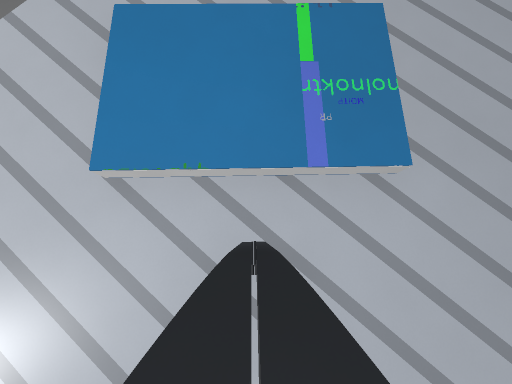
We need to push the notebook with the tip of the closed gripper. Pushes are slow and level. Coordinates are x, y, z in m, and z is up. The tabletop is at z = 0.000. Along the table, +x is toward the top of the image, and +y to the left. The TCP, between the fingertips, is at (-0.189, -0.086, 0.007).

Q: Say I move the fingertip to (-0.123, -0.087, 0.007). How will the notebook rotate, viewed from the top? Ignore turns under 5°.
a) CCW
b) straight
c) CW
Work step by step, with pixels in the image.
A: The push goes from (253, 245) to (255, 114).
In the image, it goes mostly up.
The center of mass is at (251, 86).
The push's line passes through the center of mass.
Pushing up, through the center of mass, slides it with almost no turn.
Answer: b

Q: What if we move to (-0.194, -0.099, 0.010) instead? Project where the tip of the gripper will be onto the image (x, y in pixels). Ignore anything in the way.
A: (285, 258)

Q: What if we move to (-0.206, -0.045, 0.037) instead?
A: (115, 307)
